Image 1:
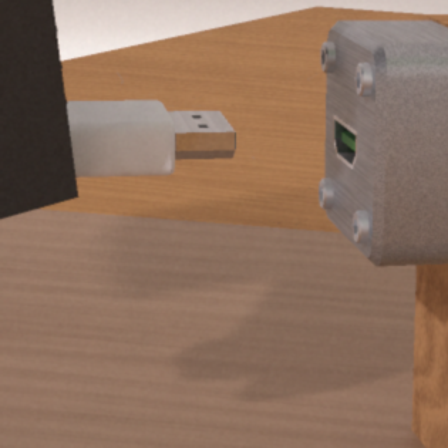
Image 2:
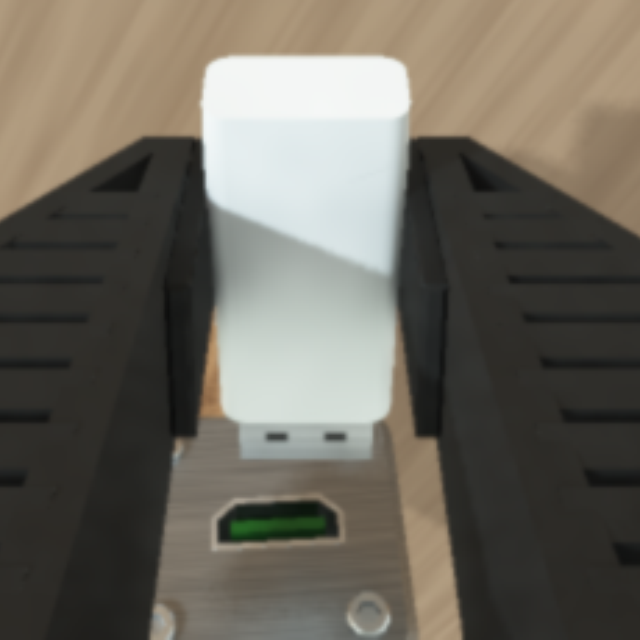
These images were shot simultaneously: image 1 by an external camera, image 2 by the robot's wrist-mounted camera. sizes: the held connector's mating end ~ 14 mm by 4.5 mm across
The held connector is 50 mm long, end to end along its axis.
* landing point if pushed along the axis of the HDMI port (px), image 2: [306, 526]
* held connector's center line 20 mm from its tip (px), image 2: [306, 321]
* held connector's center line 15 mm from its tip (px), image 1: [126, 137]
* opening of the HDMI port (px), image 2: [277, 521]
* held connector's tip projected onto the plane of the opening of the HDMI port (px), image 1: [340, 133]
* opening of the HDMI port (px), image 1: [345, 142]
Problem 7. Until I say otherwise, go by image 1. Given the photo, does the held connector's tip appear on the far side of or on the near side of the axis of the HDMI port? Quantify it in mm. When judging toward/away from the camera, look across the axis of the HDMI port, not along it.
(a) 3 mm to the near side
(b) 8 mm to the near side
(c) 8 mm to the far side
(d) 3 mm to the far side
d
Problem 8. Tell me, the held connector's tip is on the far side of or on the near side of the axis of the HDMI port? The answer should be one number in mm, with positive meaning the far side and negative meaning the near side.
3
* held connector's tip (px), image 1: [228, 135]
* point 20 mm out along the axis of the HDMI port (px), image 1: [211, 145]
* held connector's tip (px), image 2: [306, 441]
